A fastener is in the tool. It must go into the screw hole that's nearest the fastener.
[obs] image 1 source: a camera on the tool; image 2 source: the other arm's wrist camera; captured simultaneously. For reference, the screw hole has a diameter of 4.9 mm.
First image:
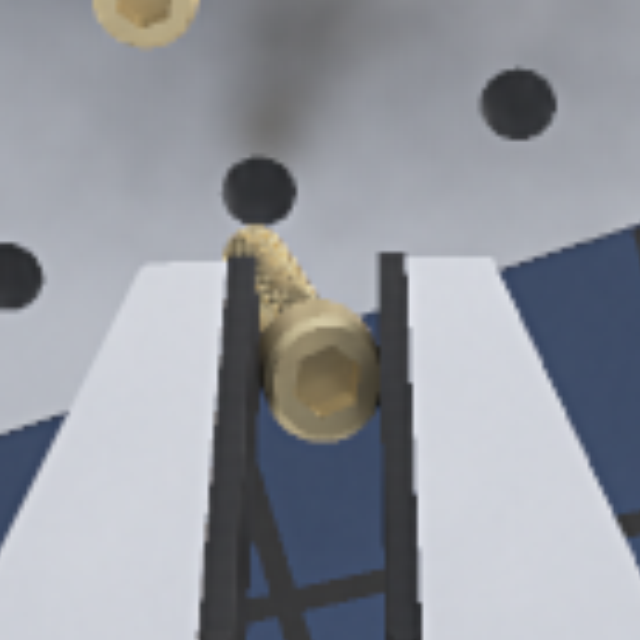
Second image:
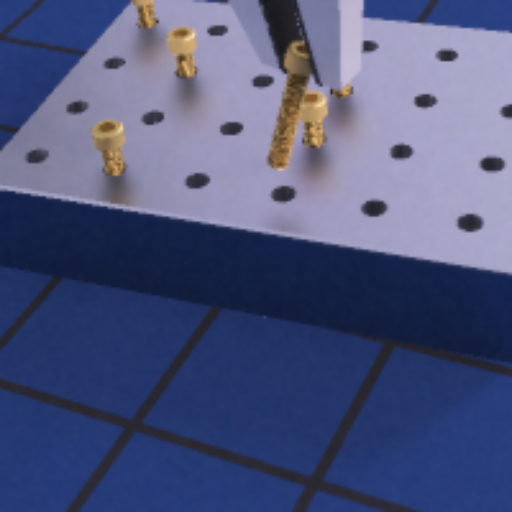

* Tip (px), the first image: [253, 257]
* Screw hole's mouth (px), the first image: [258, 192]
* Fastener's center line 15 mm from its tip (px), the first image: [294, 326]
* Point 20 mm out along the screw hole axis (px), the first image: [241, 352]
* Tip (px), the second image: [277, 163]
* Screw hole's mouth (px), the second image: [283, 194]
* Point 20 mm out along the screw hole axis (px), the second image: [272, 106]
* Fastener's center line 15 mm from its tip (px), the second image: [293, 95]
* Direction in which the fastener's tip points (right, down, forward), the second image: [-0.19, 0.85, 0.49]
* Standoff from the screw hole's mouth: 7.5 mm
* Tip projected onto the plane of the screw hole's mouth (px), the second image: [281, 196]
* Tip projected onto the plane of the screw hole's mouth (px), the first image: [259, 202]

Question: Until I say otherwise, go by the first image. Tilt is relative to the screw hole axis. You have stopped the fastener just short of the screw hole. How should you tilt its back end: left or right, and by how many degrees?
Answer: Left, 10°

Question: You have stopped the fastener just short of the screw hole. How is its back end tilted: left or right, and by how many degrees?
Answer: Right, 10°

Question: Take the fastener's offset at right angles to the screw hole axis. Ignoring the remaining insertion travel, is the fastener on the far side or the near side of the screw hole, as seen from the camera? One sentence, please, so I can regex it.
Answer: It is on the far side.

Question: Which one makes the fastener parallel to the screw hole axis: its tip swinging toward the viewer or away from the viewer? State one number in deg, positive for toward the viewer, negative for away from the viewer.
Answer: 14

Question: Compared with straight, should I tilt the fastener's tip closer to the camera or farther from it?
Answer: Closer to the camera.
